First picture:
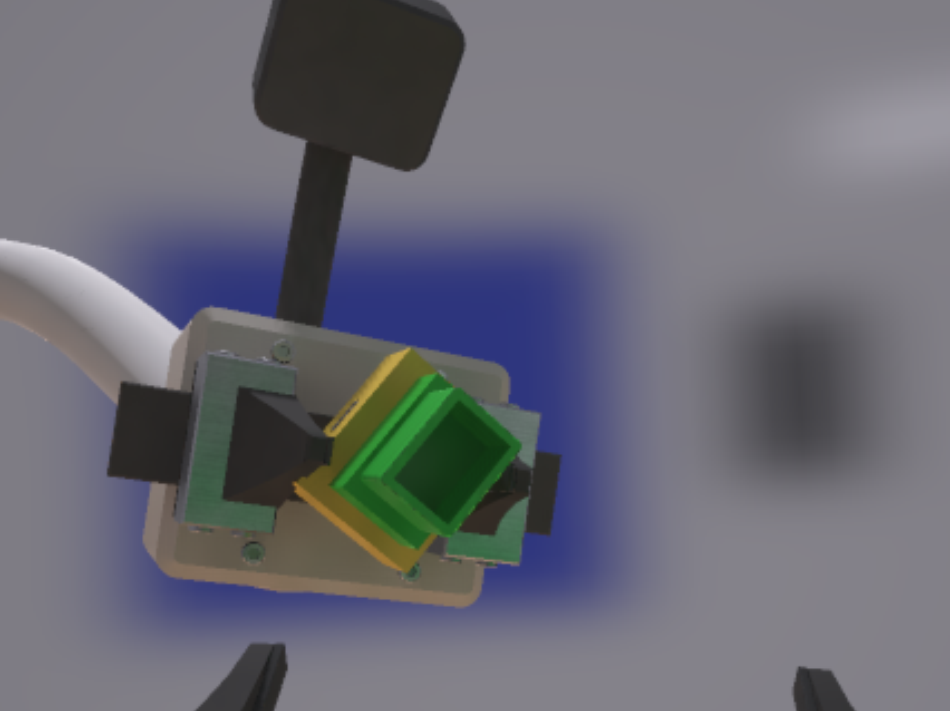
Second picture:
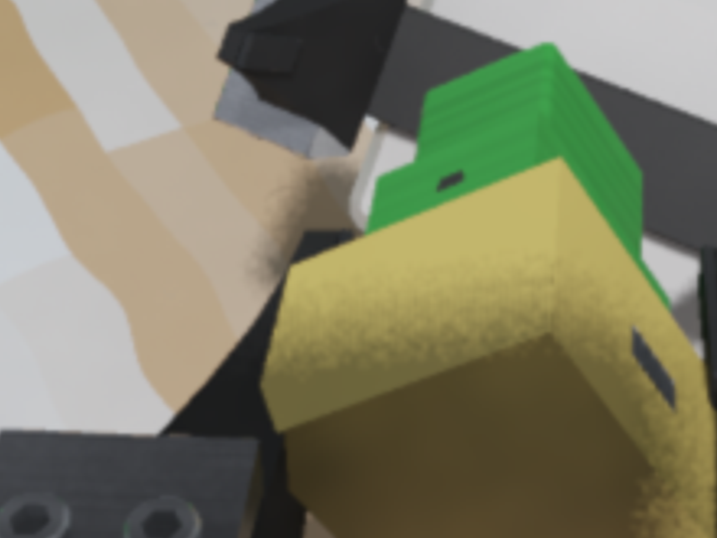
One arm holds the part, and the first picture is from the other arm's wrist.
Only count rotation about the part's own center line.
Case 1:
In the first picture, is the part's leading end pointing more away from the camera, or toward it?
toward
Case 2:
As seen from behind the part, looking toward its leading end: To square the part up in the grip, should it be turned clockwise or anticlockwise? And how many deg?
32° clockwise
